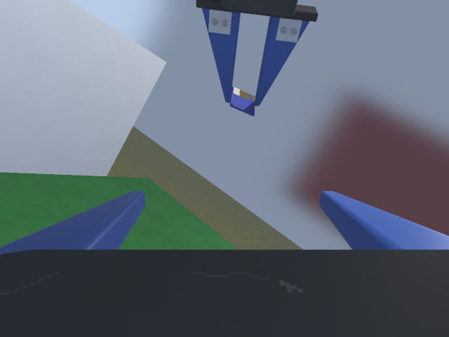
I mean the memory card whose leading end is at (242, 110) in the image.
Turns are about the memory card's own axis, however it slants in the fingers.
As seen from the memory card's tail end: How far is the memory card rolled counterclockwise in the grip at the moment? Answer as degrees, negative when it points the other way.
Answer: 19

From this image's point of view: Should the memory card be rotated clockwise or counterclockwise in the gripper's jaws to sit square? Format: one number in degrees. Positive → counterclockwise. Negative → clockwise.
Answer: 19
